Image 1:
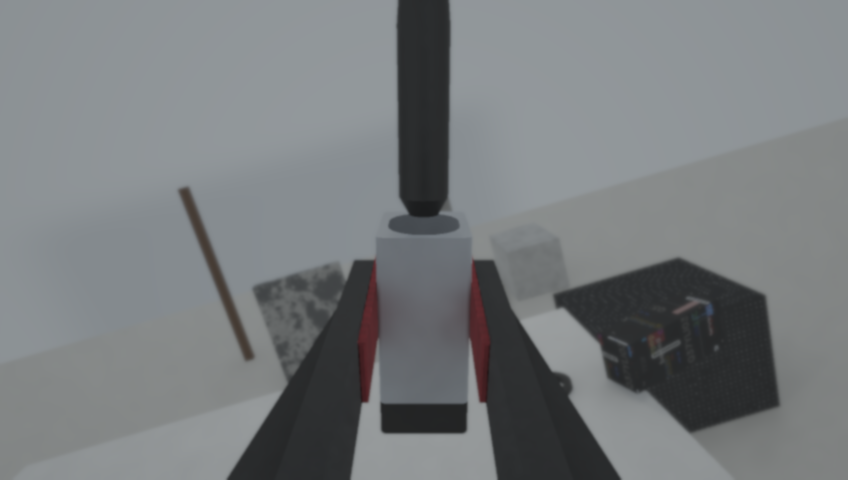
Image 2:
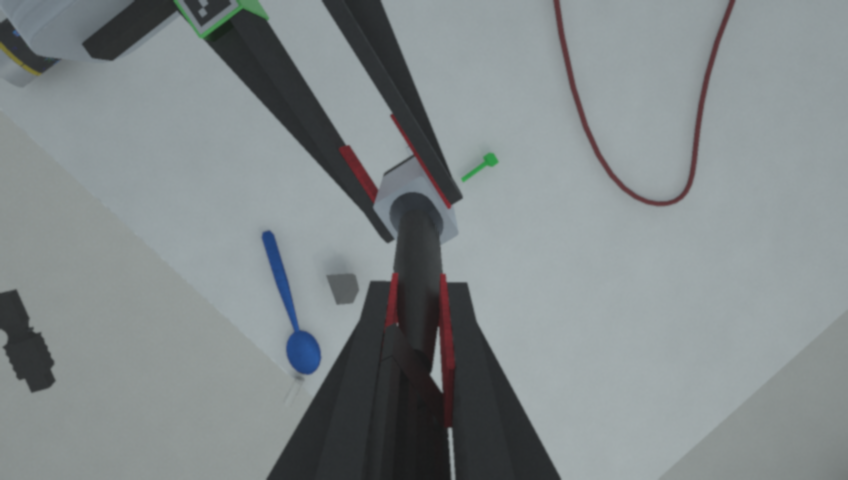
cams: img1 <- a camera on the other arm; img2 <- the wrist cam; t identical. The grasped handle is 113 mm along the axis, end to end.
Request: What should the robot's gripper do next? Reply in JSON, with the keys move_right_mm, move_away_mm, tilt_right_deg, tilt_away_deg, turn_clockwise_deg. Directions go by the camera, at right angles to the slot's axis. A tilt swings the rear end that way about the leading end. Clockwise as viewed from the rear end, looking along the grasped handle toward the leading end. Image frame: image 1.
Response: {"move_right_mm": 0.0, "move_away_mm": -1.9, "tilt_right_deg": 0, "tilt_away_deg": 0, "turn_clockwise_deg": -3}

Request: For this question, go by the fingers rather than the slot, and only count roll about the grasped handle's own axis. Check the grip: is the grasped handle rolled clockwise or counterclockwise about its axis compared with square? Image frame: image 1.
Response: counterclockwise
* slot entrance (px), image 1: (423, 223)
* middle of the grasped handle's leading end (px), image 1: (424, 212)
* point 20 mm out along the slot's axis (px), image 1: (423, 126)
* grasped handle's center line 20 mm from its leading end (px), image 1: (424, 116)
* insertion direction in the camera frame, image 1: [0.00, 0.96, 0.27]
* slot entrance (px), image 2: (416, 220)
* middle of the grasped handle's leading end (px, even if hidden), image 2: (419, 226)
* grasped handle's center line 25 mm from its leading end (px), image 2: (418, 257)
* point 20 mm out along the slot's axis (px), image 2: (415, 242)
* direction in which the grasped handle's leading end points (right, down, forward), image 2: [0.00, -0.35, 0.94]
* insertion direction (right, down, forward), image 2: [0.00, -0.35, 0.94]
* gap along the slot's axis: 1.8 mm
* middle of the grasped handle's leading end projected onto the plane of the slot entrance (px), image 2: (419, 224)
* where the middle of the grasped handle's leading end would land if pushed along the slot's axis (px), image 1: (424, 221)
